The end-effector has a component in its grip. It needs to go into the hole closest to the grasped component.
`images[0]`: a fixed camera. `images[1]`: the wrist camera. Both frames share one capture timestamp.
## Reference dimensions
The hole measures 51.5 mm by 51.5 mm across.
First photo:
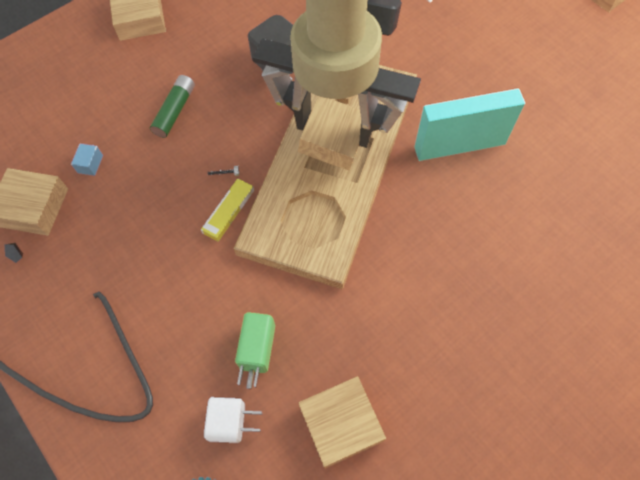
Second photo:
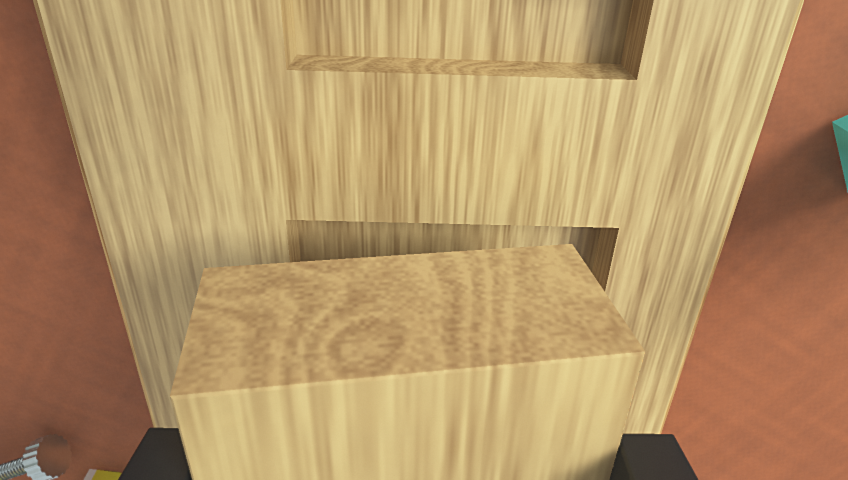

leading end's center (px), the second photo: [396, 388]
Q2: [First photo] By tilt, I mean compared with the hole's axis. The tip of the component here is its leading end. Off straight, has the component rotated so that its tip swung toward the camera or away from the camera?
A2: Away from the camera
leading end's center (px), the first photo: [332, 139]
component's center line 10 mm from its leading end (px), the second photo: [404, 439]
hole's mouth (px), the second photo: [445, 351]
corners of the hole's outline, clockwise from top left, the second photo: [285, 219], [619, 227], [568, 452], [308, 448]
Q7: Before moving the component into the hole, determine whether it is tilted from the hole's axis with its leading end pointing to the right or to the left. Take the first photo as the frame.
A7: left
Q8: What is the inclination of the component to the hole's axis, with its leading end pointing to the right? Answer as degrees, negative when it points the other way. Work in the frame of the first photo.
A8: -8
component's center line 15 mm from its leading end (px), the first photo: [334, 130]
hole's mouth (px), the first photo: [339, 152]
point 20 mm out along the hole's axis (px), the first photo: [339, 140]
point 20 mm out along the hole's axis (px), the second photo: [449, 441]
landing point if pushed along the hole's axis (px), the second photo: [398, 335]
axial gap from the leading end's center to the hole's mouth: 12.7 mm
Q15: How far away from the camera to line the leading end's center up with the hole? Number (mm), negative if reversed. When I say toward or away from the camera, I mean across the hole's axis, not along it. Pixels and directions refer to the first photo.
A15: -5.8
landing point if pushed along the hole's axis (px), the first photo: [332, 147]
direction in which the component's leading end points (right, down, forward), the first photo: [-0.12, 0.37, 0.92]
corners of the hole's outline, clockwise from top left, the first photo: [322, 123], [374, 138], [357, 183], [303, 167]
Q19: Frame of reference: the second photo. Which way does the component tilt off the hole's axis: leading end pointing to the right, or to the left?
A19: left
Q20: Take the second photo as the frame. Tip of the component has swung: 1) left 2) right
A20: 1
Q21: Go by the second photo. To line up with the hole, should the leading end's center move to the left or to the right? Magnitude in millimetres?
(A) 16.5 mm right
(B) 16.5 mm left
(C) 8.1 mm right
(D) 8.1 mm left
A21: C
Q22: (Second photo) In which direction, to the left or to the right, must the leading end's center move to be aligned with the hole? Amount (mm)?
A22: 8.1 mm right
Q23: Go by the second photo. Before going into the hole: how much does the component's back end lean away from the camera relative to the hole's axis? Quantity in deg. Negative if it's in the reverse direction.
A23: 0
